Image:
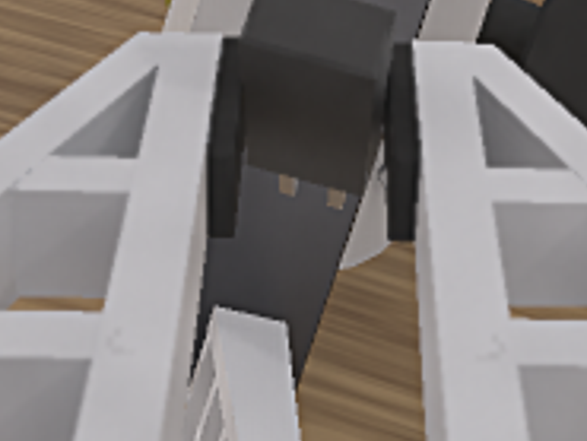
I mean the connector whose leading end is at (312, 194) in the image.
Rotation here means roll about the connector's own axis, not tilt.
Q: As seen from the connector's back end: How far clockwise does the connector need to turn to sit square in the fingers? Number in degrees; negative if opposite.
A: -15.1
